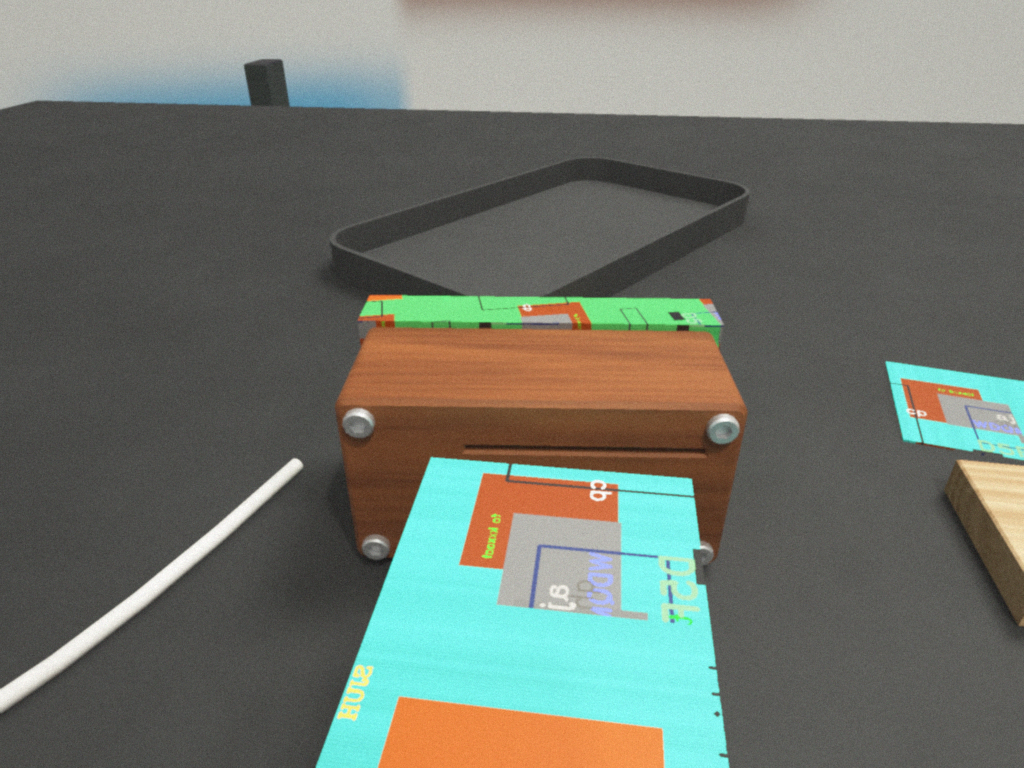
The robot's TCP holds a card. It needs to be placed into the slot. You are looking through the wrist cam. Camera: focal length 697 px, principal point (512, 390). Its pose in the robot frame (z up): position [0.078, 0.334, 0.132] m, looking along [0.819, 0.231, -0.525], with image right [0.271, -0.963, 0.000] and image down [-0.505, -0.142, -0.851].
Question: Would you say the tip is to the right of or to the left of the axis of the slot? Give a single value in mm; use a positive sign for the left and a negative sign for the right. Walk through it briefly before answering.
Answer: Tip at (558, 469), slot at (584, 451)
Gap along the axis ≈ 12.6 mm
Pushed straight in, it lands at (557, 434)
Its miss has a component of 26.2 px to the left
Scale that way ≈ 4.46 px/mm
Offset = 26.2 / 4.46 = 5.9 mm
Final answer: 5.9
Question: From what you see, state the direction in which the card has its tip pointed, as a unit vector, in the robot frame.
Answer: [0.99, 0.14, 0.02]
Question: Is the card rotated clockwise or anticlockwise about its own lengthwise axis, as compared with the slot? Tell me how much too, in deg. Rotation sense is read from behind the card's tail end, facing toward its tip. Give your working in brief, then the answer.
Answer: Across its tip, its midline runs from (437, 459) to (684, 479)
Matched to the slot, that would run from (437, 459) to (684, 479)
So it's rolled about 0°
Final answer: 0°
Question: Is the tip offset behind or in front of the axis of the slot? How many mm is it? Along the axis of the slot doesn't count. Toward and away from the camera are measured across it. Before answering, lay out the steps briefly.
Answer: Tip at (558, 469), slot at (584, 451)
Gap along the axis ≈ 12.6 mm
Pushed straight in, it lands at (557, 434)
Its miss has a component of 18.9 px toward the viewer
Scale that way ≈ 3.61 px/mm
Offset = 18.9 / 3.61 = 5.2 mm
Final answer: in front, 5.2 mm
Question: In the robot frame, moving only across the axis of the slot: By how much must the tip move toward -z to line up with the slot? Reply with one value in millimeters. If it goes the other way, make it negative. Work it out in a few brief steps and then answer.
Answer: Move to the right ≈ 5.9 mm, along [0.24, -0.96, 0.10]
Move away from the viewer ≈ 5.2 mm, along [0.03, -0.10, -0.99]
z: 5.9 × 0.1 + 5.2 × -0.99 = -4.6 mm
Final answer: 4.6
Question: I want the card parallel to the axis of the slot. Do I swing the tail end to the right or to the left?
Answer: right
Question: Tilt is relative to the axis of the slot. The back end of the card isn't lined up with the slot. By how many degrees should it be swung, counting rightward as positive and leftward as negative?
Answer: +6°
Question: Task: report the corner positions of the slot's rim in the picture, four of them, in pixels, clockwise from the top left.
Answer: (468, 446), (701, 450), (701, 455), (468, 451)
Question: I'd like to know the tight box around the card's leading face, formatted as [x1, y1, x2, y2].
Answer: [437, 457, 684, 481]
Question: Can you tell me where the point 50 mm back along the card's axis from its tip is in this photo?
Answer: (532, 681)
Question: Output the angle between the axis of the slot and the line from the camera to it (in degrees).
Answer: 37°
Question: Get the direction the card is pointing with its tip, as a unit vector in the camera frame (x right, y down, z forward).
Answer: [0.13, -0.53, 0.84]
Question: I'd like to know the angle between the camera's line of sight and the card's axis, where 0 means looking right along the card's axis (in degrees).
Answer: 39°
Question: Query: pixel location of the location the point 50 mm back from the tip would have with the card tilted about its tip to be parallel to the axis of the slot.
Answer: (568, 680)
